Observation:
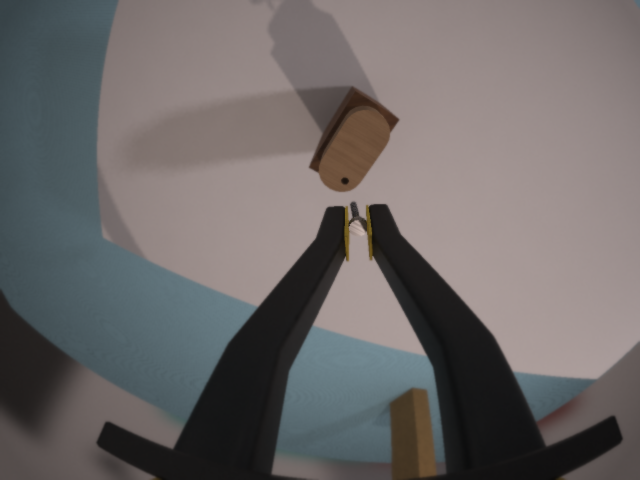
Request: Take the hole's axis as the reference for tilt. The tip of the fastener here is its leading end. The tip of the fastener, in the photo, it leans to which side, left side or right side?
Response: left
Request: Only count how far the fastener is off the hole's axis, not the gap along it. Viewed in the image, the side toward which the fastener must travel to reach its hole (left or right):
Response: Left
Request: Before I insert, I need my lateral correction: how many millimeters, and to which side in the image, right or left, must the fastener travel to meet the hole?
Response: 4.0 mm, left
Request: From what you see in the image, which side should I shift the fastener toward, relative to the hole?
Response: The left
